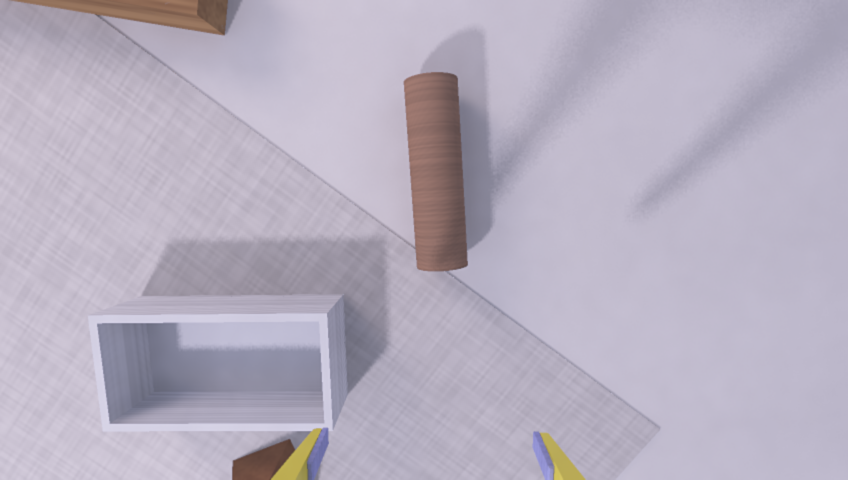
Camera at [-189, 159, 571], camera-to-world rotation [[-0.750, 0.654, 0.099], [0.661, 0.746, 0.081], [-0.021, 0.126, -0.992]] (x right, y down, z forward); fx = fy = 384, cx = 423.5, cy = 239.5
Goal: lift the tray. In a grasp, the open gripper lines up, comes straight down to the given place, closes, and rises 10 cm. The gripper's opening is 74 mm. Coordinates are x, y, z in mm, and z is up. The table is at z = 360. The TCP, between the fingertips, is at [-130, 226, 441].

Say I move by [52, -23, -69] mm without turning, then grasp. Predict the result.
It's held firmly, and lifts cleanly.
